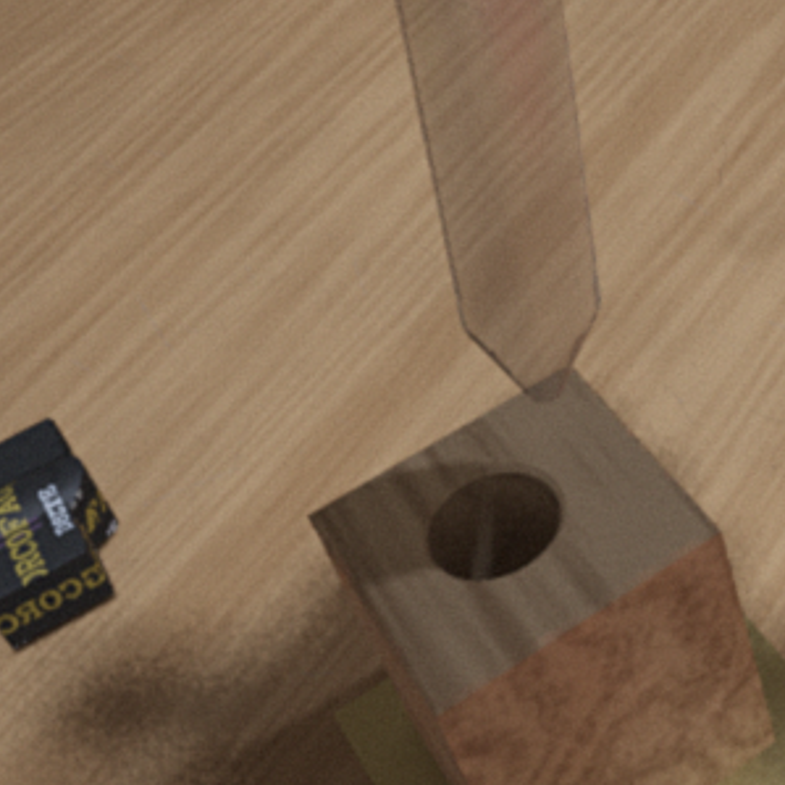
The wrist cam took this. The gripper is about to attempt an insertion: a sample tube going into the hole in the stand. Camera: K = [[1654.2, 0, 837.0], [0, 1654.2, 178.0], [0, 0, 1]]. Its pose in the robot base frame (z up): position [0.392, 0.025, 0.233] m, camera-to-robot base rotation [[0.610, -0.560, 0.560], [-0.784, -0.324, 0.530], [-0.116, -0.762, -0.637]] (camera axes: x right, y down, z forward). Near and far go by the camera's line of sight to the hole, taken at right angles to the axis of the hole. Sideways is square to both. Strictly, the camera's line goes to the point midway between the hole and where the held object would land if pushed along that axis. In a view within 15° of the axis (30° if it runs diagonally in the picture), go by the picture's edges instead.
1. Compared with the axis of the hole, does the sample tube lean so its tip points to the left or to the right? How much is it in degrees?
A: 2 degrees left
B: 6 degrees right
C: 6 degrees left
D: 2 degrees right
C

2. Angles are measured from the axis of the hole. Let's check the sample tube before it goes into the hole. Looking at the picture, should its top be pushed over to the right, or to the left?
Left

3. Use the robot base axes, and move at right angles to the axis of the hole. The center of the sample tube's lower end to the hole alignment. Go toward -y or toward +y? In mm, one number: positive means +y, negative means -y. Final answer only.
5.7

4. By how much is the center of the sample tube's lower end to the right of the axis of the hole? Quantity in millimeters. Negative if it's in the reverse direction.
12.3

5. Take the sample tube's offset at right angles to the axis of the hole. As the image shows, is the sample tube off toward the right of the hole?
Yes

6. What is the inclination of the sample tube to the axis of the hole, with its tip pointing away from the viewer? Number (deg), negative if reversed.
3

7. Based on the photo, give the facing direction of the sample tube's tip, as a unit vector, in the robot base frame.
[-0.07, 0.09, -0.99]

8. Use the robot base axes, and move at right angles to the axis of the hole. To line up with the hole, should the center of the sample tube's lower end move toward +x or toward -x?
-x

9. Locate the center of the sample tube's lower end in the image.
x=544, y=390

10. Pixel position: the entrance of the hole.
x=492, y=520

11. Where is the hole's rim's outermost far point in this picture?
x=477, y=474

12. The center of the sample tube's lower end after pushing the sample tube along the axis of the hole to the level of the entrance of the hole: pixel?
x=576, y=485

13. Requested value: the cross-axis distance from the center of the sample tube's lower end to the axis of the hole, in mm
12.3 mm
